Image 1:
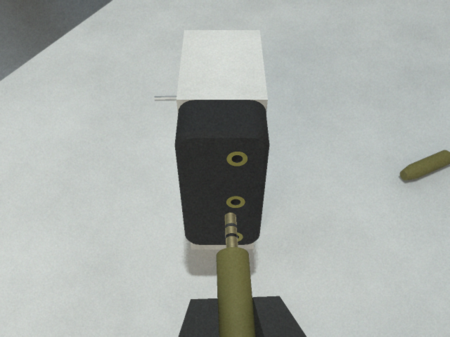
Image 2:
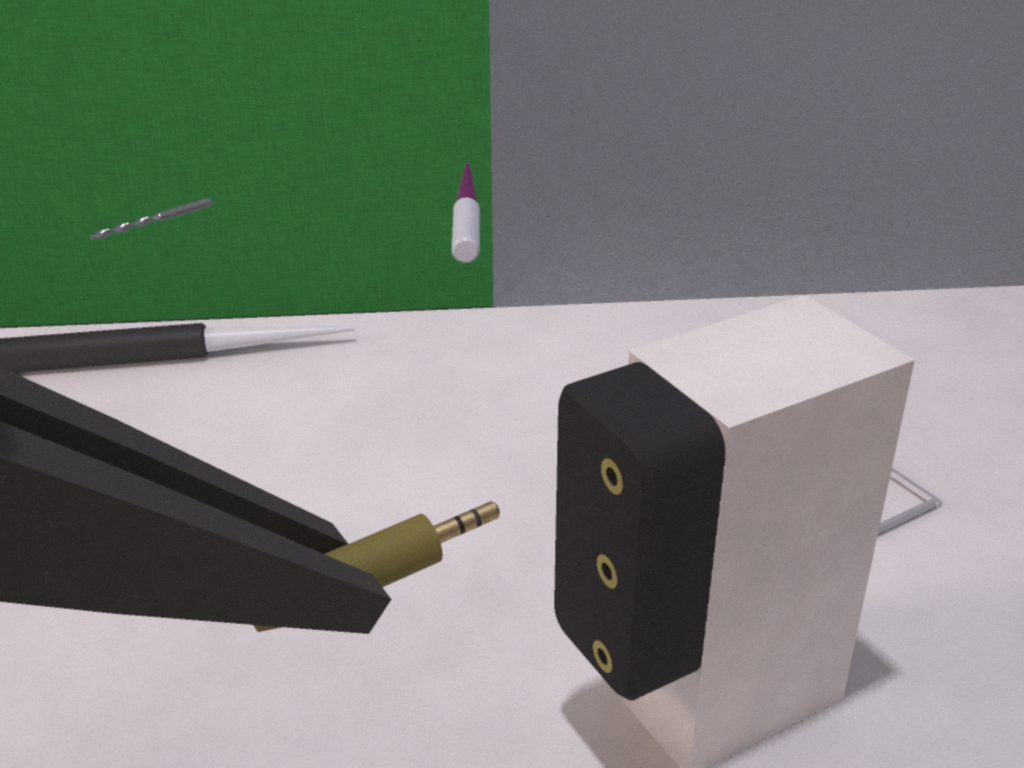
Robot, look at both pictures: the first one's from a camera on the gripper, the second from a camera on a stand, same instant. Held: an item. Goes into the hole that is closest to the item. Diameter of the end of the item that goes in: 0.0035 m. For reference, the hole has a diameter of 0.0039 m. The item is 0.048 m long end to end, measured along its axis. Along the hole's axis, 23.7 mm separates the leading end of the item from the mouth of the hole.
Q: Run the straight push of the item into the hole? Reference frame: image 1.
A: No. Swing the item's tail end 3° to the near side, pivoting on its tip. Shift the item 2.7 mm right. Then guide it straight in.
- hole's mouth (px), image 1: (237, 158)
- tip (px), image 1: (230, 214)
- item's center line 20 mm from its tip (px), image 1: (233, 274)
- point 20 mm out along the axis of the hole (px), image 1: (238, 204)
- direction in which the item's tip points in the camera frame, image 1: [-0.04, -0.76, 0.64]
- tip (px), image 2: (496, 508)
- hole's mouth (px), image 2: (611, 476)
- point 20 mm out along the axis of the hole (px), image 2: (521, 509)
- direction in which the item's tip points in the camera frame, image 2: [0.85, -0.33, 0.41]
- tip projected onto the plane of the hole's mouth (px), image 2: (603, 469)
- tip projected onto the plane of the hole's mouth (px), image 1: (229, 159)
